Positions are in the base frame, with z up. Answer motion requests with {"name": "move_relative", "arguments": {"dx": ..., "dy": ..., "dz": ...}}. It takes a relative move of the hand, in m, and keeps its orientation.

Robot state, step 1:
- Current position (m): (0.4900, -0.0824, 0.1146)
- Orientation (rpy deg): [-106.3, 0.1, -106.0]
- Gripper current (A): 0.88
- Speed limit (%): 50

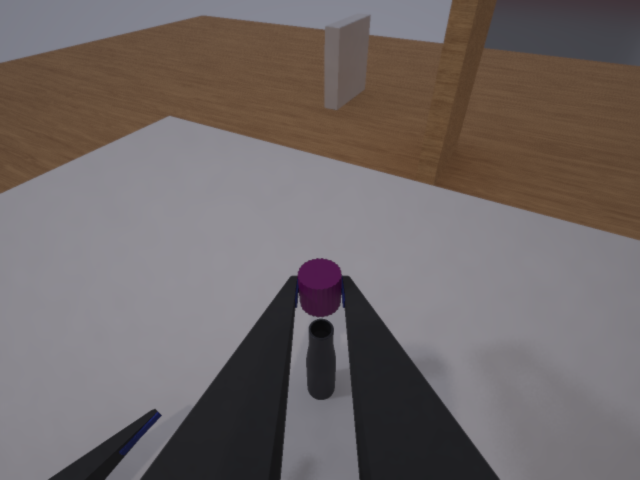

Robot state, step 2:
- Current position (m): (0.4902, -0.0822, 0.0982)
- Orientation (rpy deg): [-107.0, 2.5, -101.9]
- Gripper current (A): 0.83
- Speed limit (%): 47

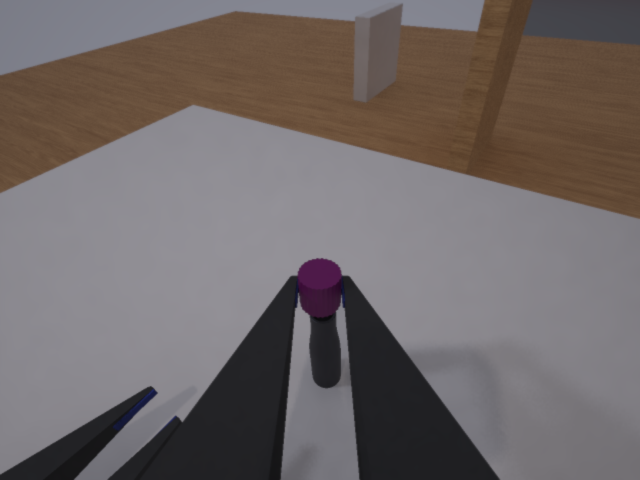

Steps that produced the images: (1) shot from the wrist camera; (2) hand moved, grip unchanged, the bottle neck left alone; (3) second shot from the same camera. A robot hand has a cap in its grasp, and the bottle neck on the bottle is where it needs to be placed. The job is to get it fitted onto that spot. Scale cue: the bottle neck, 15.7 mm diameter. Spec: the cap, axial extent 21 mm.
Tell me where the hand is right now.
(0.4902, -0.0822, 0.0982)
